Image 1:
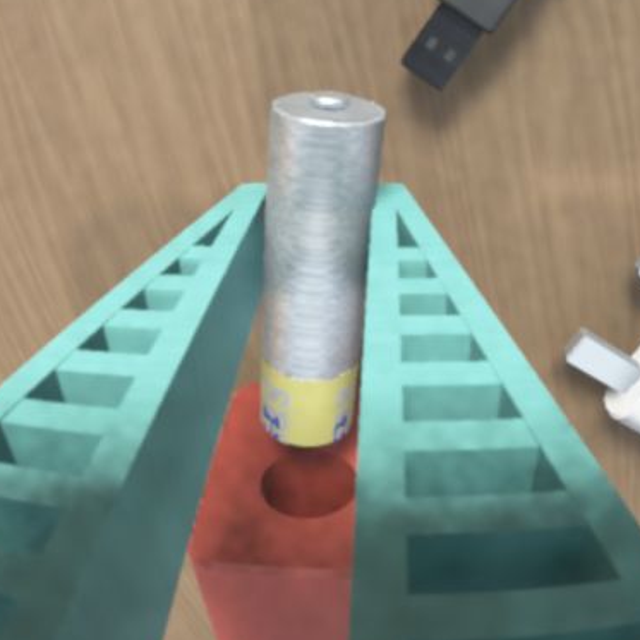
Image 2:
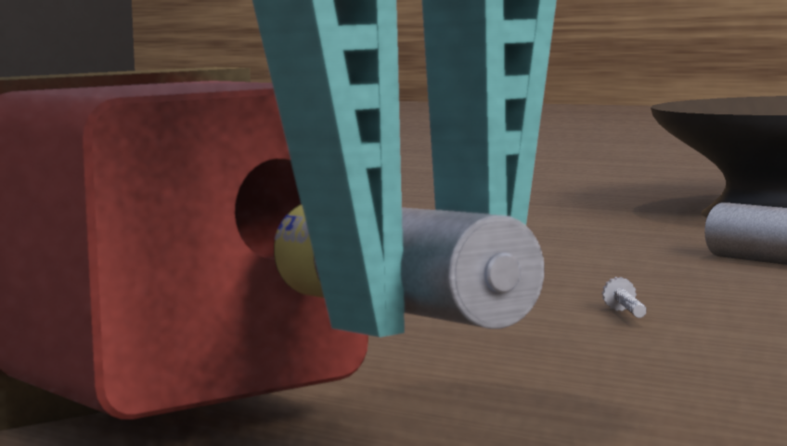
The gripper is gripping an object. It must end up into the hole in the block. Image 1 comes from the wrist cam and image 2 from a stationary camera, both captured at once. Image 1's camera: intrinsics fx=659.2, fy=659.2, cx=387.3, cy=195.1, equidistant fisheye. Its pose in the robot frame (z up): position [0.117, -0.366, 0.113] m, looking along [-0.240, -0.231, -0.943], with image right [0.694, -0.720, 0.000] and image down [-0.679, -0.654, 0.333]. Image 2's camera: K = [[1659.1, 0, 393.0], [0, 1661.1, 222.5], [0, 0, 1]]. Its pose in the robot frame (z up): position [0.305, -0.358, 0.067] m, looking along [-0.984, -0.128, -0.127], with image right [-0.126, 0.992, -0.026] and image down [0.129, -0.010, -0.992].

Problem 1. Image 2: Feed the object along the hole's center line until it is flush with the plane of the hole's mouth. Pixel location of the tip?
(281, 242)

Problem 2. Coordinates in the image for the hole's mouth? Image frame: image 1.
(309, 483)

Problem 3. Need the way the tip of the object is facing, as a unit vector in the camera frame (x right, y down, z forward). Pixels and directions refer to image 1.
[-0.11, 0.92, 0.38]

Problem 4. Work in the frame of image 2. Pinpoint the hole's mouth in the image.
(278, 208)

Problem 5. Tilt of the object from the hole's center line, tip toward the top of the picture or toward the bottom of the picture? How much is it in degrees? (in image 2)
1.3 degrees down

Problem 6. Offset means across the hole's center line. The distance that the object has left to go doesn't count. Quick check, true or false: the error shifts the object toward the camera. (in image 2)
False

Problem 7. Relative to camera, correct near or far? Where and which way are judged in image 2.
Near

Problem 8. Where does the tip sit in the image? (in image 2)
(315, 248)

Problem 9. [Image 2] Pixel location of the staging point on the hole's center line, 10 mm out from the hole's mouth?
(314, 214)

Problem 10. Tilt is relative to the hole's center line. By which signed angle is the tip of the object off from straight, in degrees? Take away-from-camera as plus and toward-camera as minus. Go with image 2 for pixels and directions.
+7.0°

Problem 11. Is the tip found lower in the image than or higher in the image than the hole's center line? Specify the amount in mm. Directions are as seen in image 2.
5.1 mm lower

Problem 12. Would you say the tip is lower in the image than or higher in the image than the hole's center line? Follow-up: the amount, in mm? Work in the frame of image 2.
5.1 mm lower

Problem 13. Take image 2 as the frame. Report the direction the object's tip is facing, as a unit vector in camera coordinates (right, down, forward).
[-0.50, -0.05, 0.86]

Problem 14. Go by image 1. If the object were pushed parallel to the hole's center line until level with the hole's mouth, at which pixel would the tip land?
(309, 461)

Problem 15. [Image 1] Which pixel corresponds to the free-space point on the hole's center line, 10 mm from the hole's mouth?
(304, 436)

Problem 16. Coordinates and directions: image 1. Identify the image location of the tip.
(306, 417)

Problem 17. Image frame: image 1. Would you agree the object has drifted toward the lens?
No
